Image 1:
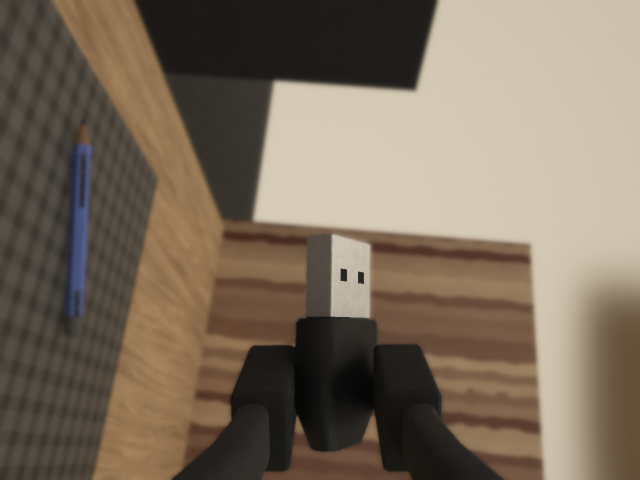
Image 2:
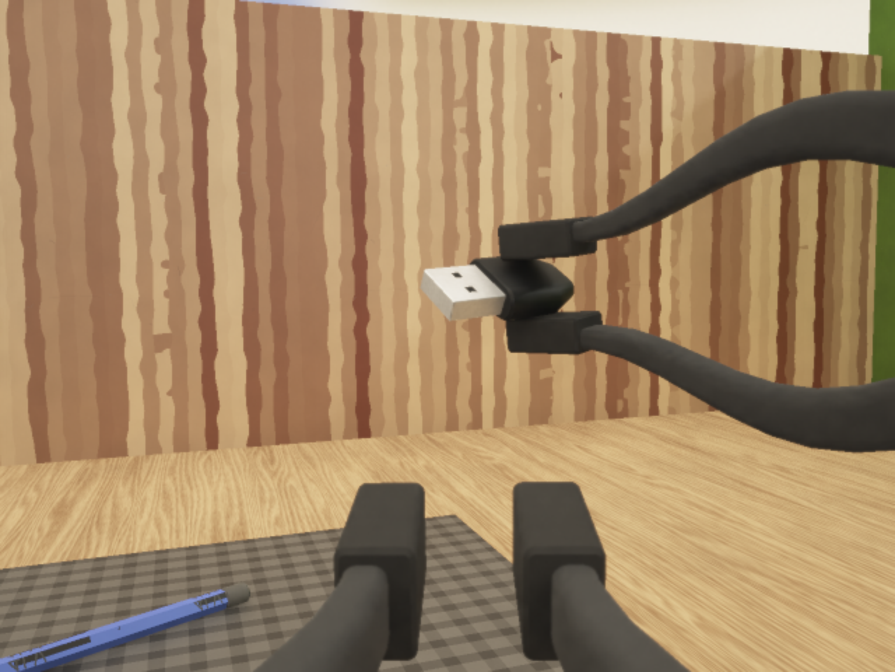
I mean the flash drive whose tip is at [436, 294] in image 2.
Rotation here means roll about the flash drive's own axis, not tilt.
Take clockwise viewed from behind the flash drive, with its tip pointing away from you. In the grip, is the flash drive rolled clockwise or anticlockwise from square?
anticlockwise
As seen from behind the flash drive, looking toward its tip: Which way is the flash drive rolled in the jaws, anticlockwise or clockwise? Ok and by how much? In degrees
anticlockwise, 31°
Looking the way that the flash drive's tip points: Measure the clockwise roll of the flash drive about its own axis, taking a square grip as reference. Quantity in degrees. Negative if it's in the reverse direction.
-31
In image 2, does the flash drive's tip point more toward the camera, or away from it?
toward
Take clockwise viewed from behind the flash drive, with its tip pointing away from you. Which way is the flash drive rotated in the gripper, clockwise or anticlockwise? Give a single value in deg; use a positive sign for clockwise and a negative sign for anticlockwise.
-31
